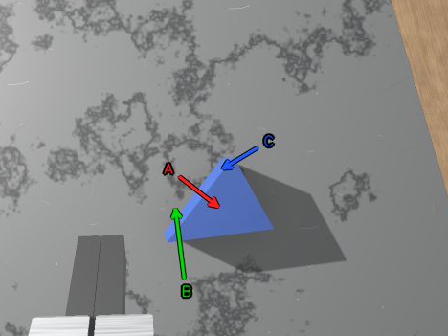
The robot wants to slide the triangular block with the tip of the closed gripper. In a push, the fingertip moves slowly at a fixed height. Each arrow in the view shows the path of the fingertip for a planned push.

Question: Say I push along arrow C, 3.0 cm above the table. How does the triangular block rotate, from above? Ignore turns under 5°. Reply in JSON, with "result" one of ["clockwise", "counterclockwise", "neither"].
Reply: {"result": "counterclockwise"}

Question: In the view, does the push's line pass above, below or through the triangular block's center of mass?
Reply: Above it

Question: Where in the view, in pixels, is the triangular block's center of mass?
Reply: (219, 206)

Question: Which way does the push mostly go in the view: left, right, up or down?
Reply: left

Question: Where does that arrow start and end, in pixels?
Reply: From (256, 148) to (223, 168)
